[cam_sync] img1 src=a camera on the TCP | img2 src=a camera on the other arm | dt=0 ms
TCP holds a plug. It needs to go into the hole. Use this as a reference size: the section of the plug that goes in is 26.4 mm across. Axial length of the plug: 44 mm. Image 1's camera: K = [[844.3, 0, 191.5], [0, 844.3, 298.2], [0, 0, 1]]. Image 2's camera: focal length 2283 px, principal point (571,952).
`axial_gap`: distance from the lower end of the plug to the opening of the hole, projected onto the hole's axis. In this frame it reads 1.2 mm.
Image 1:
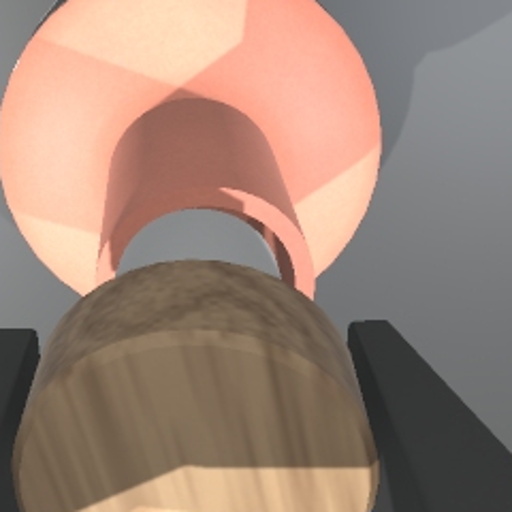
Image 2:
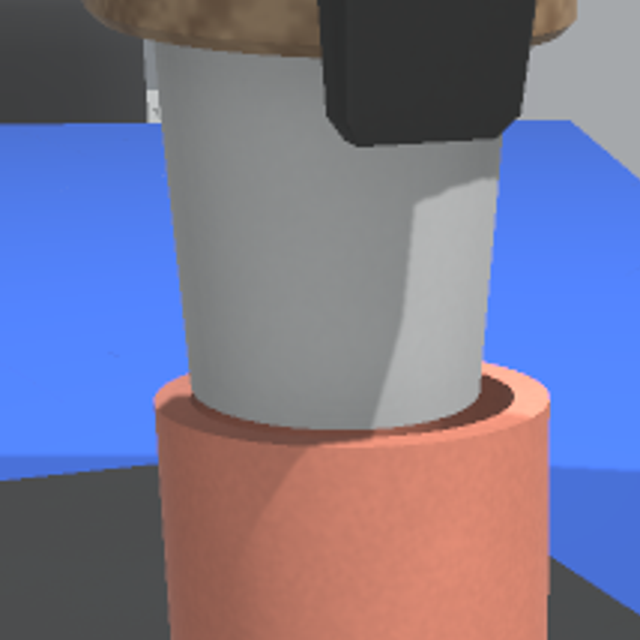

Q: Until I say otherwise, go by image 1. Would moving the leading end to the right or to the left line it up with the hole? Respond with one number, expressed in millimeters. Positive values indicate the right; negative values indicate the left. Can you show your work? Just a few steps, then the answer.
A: Leading end at (198,282), hole at (205,289)
Gap along the axis ≈ 1.2 mm
Pushed straight in, it lands at (197,279)
Its miss has a component of 6.4 px to the left
Scale that way ≈ 6.81 px/mm
Offset = 6.4 / 6.81 = 0.9 mm
Answer: 0.9

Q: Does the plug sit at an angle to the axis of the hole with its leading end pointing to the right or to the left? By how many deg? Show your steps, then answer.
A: Leading end at (198,282)
30 mm back along its center line: (195,408)
If it were straight, that would be at (210,406)
The difference has a component of 14.6 px to the left
At about 8.75 px/mm, that's 14.6 / 8.75 = 1.7 mm
Its rear end leans asin(1.7 / 30) = 3° that way, so its leading end points to the right
Answer: right, 3°

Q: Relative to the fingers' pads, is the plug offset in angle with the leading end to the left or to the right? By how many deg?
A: right, 1°

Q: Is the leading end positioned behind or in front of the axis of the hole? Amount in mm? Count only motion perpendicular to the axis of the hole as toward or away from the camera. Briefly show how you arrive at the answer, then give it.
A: Image 1: leading end at (198,282), hole at (205,289)
Image 2: leading end at (336,386), hole at (353,395)
Let g be the gap along the axis, d the offset away from image 1's camera, and s the offset to the right in image 1
s ≈ -0.9 mm
In image 1 it looks -1.1 mm out along the axis: 0.48 g + 0.88 d + 0.01 s = -1.1
In image 2 it looks 0.8 mm out along the axis: 0.97 g + 0.1 d + 0.21 s = 0.8
Solving: g = 1.2 mm, d = -1.9 mm
Answer: in front, 1.9 mm
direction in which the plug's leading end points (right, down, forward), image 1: [0.01, -0.49, 0.87]
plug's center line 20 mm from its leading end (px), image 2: (333,129)
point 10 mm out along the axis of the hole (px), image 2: (349,271)
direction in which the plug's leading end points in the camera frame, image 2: [-0.04, 0.87, 0.50]
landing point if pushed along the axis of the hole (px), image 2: (336,400)

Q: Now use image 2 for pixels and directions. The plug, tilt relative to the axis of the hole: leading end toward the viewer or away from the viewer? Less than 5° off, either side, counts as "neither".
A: neither
